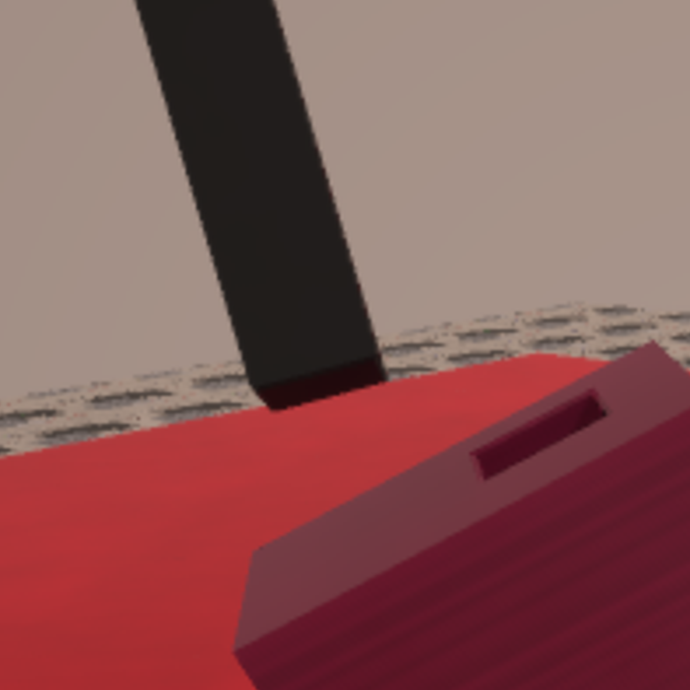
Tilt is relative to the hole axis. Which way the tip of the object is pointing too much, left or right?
It points too much to the left.

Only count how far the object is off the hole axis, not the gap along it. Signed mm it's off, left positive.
16 mm

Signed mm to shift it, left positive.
-16 mm

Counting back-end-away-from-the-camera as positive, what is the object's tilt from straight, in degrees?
21 degrees

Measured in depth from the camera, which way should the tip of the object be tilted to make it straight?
Away from the camera

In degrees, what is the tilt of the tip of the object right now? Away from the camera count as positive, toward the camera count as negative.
-21°
